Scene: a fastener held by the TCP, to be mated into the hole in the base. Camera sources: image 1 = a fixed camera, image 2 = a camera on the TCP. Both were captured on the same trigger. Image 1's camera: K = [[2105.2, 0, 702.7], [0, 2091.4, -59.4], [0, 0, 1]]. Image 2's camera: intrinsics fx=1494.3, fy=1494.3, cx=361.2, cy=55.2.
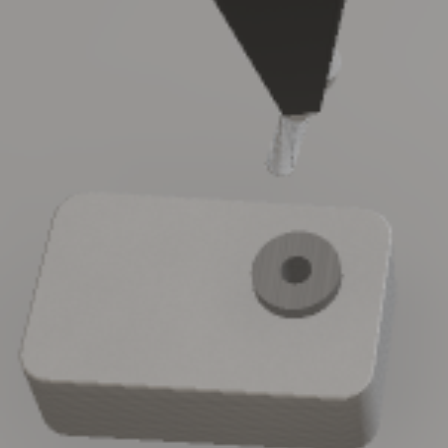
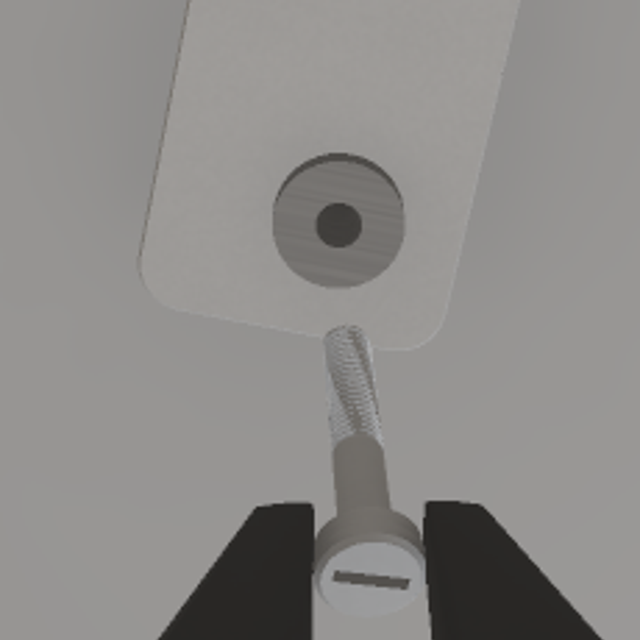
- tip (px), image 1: (279, 166)
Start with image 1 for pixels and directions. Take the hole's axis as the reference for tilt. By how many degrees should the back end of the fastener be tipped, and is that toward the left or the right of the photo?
15.0°, toward the left.
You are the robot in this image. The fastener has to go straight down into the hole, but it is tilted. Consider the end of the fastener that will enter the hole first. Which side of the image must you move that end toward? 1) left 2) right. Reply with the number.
2
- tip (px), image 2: (346, 343)
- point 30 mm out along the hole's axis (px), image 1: (280, 171)
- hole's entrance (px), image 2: (338, 225)
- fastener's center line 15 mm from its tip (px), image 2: (359, 469)
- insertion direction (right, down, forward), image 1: [-0.08, 0.60, 0.80]
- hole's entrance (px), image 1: (296, 269)
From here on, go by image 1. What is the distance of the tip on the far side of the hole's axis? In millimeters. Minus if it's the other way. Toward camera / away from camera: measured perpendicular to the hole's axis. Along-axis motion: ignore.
0.4
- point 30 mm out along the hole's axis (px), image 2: (341, 339)
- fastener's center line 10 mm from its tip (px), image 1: (292, 125)
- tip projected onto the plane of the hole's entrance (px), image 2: (342, 225)
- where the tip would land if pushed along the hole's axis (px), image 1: (295, 267)
